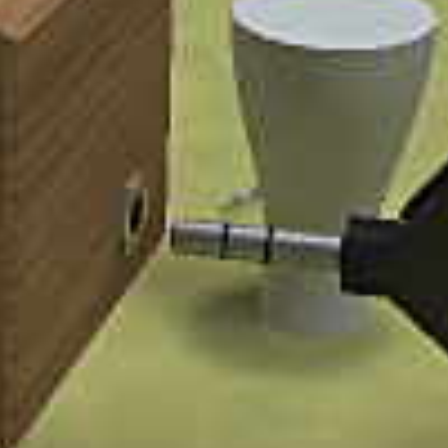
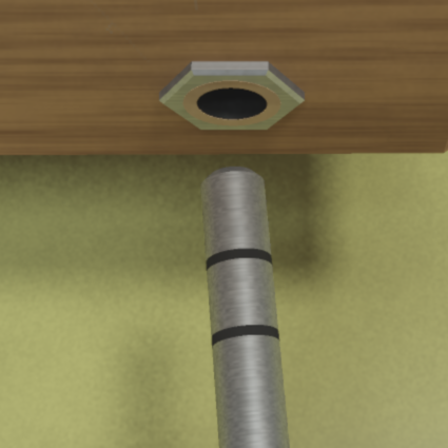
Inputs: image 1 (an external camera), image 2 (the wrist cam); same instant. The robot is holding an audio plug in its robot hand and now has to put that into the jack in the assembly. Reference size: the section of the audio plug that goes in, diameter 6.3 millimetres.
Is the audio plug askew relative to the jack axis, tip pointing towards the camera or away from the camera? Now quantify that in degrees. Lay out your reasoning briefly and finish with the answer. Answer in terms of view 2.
Tip at (231, 175)
20 mm back along its center line: (248, 371)
If it were straight, that would be at (228, 372)
The difference has a component of 0.5 px towards the camera
At about 2.68 px/mm, that's 0.5 / 2.68 = 0.2 mm
Its back end leans asin(0.2 / 20) = 1° that way, so its tip points away from the camera
Answer: Away, 1 degree
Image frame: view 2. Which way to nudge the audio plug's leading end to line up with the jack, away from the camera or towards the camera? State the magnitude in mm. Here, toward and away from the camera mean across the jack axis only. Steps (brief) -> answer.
View 2: tip at (231, 175), jack at (232, 103)
View 1: tip at (172, 235), jack at (136, 214)
Let g be the gap along the axis, d the offset away from view 2's camera, and s the offset to the right in view 2
s ≈ 0.1 mm
In view 2 it looks 7.2 mm out along the axis: 0.89 g + 0.46 d = 7.2
In view 1 it looks 2.5 mm across the axis (down is positive): 0.91 d - 0.41 s = 2.5
Solving: g = 6.6 mm, d = 2.8 mm
Answer: Towards, 2.8 mm
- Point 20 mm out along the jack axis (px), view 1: (248, 232)
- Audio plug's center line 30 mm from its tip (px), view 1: (346, 254)
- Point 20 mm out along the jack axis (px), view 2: (229, 294)
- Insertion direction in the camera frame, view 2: [-0.03, -0.90, 0.43]
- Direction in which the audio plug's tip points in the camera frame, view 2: [-0.12, -0.90, 0.43]
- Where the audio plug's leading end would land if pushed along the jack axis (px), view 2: (232, 116)
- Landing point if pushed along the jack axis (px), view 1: (135, 229)
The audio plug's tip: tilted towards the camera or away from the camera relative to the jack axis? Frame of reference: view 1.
Towards
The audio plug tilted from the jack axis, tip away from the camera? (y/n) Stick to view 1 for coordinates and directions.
No
